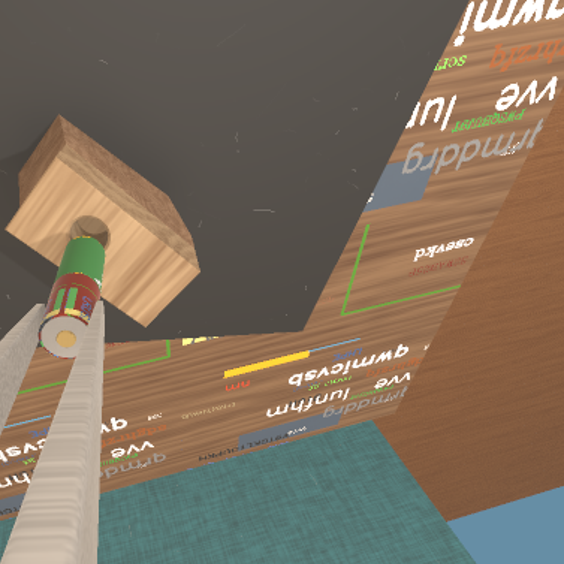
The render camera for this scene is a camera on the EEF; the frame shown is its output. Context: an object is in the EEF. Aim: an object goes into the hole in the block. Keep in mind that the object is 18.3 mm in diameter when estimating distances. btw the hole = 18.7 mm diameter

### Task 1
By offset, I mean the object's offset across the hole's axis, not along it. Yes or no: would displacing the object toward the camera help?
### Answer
Yes
